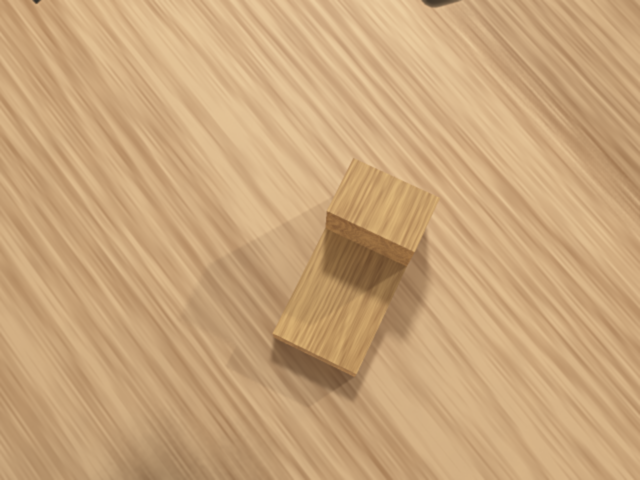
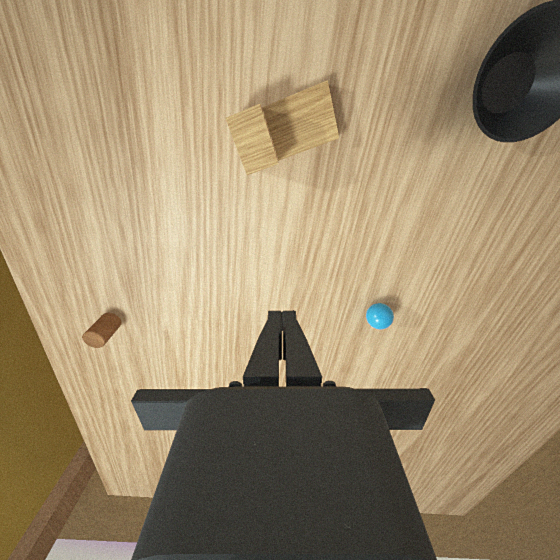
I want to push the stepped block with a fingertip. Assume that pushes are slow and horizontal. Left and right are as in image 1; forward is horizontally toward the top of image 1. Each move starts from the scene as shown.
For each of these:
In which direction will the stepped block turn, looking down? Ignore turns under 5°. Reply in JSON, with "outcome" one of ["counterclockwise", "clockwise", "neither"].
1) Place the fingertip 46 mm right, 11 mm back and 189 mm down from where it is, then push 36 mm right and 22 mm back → {"outcome": "clockwise"}
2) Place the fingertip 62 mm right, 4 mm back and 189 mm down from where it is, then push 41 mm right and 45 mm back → {"outcome": "clockwise"}
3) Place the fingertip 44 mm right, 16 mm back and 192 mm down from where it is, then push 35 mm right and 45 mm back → {"outcome": "clockwise"}
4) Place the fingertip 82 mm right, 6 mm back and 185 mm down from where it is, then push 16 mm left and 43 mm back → {"outcome": "counterclockwise"}
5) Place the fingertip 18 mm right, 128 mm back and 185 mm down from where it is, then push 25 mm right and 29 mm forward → {"outcome": "neither"}
